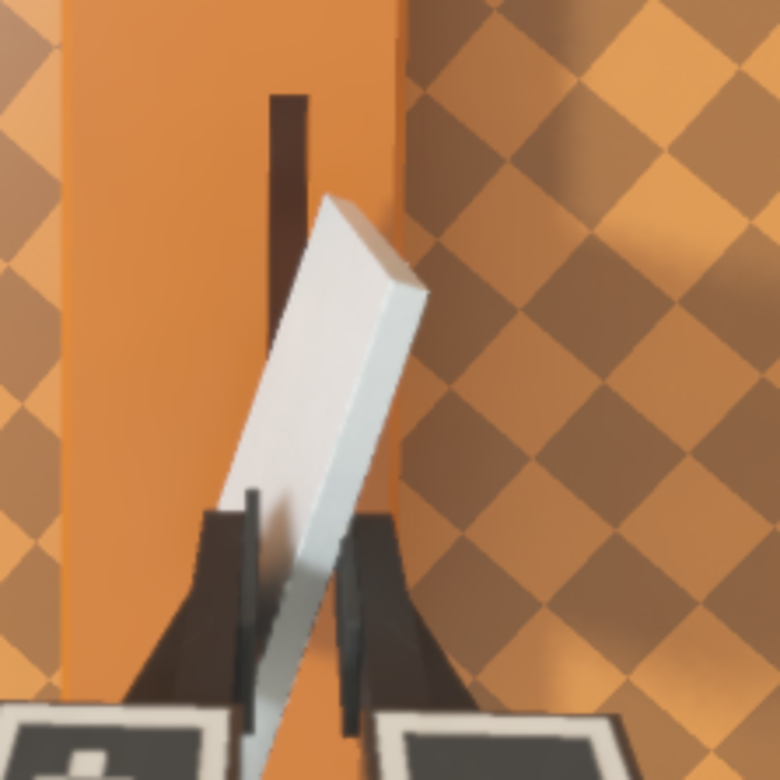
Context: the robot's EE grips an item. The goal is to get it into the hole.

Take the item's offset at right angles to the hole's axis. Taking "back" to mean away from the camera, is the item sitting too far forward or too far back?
too far back
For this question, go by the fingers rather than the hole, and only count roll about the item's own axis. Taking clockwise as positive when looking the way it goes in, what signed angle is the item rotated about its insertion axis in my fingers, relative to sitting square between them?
18°
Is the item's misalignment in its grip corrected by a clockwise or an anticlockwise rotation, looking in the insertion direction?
Anticlockwise
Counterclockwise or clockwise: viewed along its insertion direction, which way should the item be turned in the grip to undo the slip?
It should be turned counterclockwise in the grip.
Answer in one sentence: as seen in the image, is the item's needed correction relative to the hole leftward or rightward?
Its needed correction is rightward.
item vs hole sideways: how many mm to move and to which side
3 mm, right
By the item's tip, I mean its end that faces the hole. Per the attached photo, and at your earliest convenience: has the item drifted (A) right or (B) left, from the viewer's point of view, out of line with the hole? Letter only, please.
B
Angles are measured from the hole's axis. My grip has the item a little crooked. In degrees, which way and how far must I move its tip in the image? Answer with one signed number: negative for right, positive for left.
-7°
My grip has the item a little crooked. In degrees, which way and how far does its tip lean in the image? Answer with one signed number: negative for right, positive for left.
7°
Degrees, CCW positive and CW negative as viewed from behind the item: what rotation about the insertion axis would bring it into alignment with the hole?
18°
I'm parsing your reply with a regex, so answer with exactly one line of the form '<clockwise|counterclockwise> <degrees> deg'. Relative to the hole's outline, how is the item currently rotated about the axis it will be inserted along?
clockwise 18 deg
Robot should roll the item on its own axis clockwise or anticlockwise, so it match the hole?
anticlockwise
